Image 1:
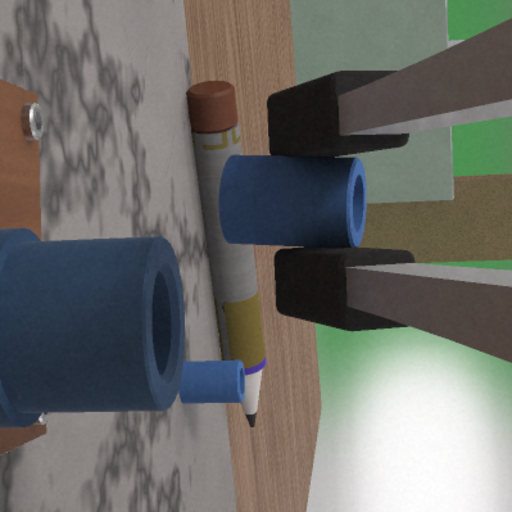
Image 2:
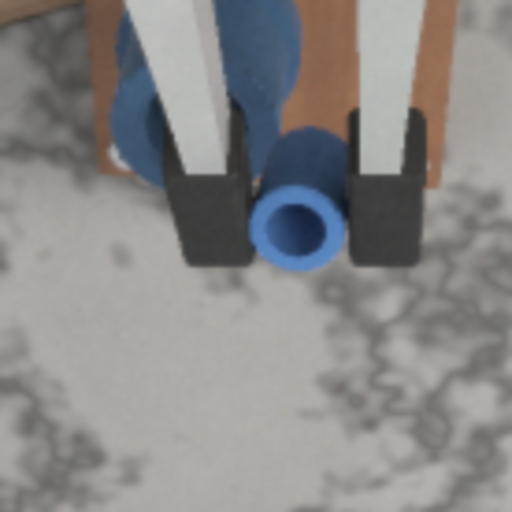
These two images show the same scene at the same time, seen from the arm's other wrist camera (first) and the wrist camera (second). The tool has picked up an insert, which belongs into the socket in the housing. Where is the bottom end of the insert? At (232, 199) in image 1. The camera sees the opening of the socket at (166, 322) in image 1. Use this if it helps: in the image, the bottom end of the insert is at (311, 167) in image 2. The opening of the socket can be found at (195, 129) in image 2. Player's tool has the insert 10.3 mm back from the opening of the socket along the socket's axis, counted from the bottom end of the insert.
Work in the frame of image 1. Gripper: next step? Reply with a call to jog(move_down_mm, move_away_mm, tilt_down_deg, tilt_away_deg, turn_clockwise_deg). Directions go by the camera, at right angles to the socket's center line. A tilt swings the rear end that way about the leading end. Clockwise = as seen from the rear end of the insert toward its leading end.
jog(17.0, 1.3, -5, 7, 0)
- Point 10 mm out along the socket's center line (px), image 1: (236, 320)
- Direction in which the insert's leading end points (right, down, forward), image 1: [-0.96, -0.03, 0.29]
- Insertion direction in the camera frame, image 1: [-0.99, 0.04, 0.16]
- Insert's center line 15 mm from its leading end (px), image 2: (298, 220)
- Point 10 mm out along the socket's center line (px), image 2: (188, 169)
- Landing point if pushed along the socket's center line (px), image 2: (314, 126)
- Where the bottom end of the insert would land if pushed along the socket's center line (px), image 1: (160, 202)
